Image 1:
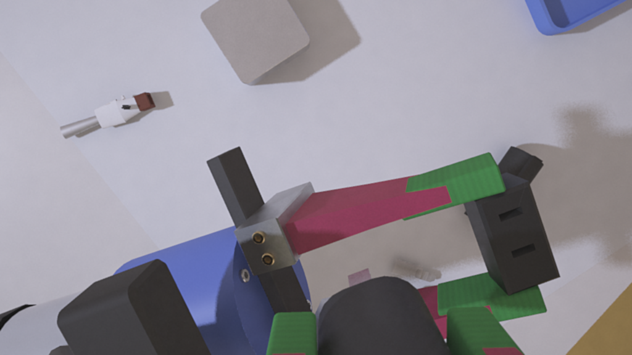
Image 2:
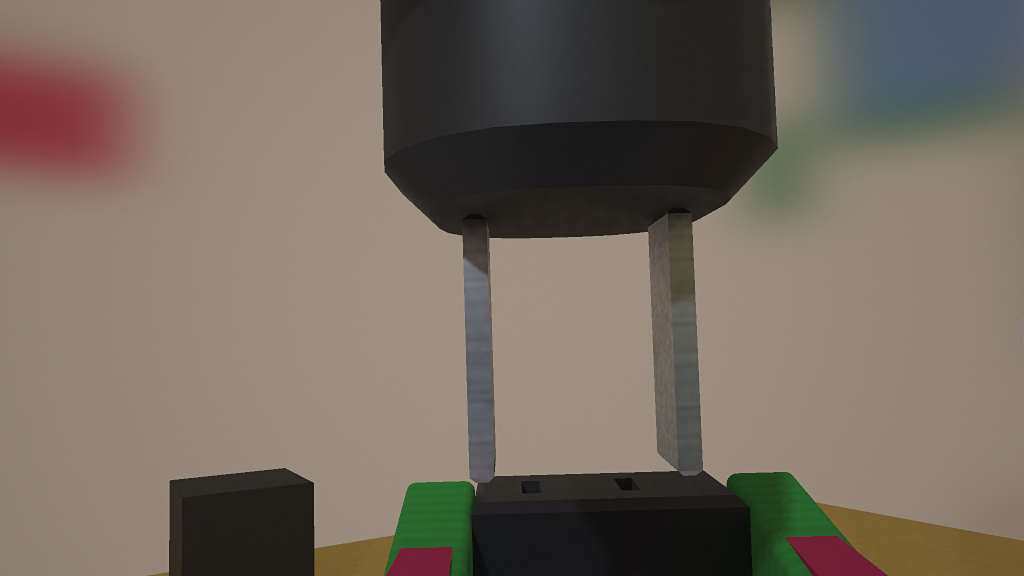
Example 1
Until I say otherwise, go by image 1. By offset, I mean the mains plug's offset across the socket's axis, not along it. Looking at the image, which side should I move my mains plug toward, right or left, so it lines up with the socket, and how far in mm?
Right, 47.6 mm
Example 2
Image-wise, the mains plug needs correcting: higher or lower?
Higher
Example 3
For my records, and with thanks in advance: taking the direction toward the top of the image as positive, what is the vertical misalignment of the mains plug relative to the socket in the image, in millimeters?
-14.7 mm
